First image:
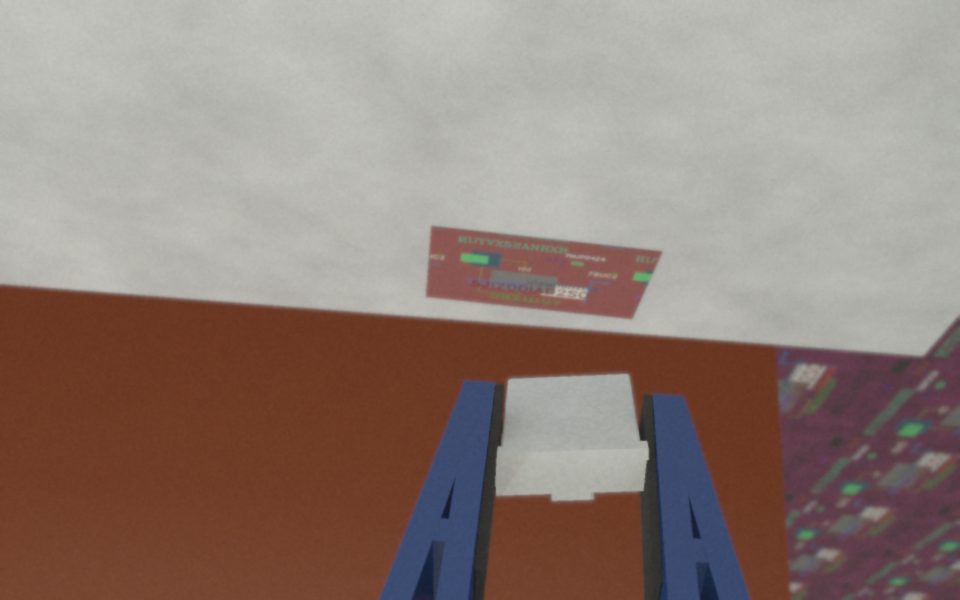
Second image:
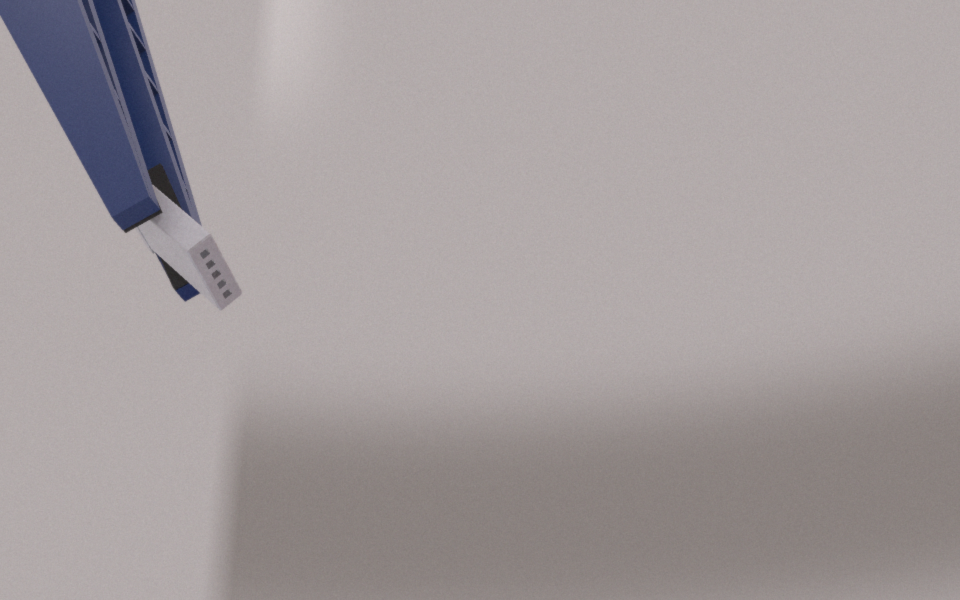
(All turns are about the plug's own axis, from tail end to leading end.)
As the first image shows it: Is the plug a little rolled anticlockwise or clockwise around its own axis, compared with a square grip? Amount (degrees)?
anticlockwise, 7°
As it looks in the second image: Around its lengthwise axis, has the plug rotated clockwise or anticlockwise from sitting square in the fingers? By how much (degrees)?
clockwise, 7°
